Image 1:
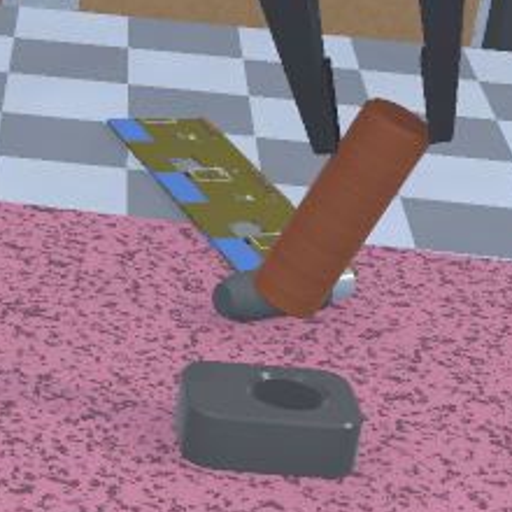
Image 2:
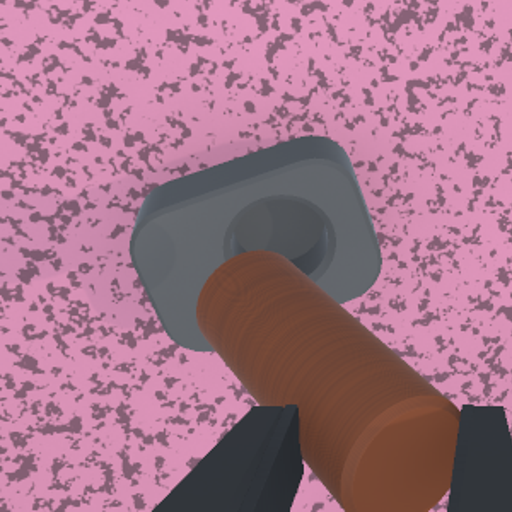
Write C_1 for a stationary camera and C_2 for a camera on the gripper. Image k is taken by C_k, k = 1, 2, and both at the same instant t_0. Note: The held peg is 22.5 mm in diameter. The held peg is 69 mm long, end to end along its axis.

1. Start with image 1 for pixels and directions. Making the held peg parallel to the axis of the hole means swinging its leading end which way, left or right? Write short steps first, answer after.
Leading end at [281, 298]
50 mm back along its center line: [367, 168]
If it were straight, that would be at [307, 148]
The difference has a component of 62.7 px right
At about 3.45 px/mm, that's 62.7 / 3.45 = 18.2 mm
Its tail end leans asin(18.2 / 50) = 21° that way, so its leading end points left
Answer: Right

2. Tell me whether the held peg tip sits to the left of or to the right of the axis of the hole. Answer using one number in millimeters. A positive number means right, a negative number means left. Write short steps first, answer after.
Leading end at [281, 298], hole at [287, 390]
Gap along the axis ≈ 29.7 mm
Pushed straight in, it lands at [266, 383]
Its miss has a component of 22.2 px left
Scale that way ≈ 3.26 px/mm
Offset = 22.2 / 3.26 = 6.8 mm
Answer: -6.8

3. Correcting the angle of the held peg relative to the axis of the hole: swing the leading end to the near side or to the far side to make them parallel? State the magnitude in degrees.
0°

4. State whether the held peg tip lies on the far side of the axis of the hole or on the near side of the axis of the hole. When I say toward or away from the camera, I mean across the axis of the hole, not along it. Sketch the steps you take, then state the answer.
Image 1: leading end at [281, 298], hole at [287, 390]
Image 2: leading end at [248, 298], hole at [280, 245]
Let g be the gap along the axis, d the offset away from image 1's camera, and s the offset to the right in image 1
s ≈ -6.8 mm
In image 1 it looks 27.9 mm out along the axis: 0.9 g + 0.44 d = 27.9
In image 2 it looks 10.5 mm out along the axis: 0.41 g - 0.91 d - 0.07 s = 10.5
Solving: g = 29.8 mm, d = 2.4 mm
Answer: Far side
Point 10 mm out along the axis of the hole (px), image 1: [293, 362]
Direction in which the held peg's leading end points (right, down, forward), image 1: [-0.39, 0.77, 0.50]
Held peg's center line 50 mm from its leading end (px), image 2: [356, 410]
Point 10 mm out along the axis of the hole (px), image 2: [281, 263]
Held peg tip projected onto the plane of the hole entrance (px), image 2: [249, 240]

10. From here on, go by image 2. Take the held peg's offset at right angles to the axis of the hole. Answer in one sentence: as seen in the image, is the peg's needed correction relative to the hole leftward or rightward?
Its needed correction is rightward.

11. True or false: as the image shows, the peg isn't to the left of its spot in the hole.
False
